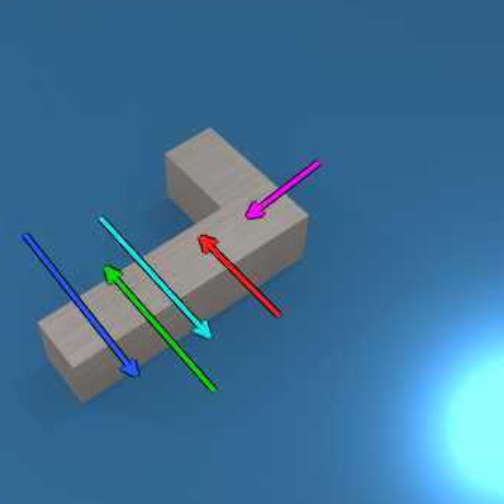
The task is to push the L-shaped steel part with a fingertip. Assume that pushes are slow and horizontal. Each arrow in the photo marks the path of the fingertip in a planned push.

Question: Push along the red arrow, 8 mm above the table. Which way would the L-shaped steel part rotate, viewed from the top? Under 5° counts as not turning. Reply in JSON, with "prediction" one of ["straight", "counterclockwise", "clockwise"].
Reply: {"prediction": "counterclockwise"}
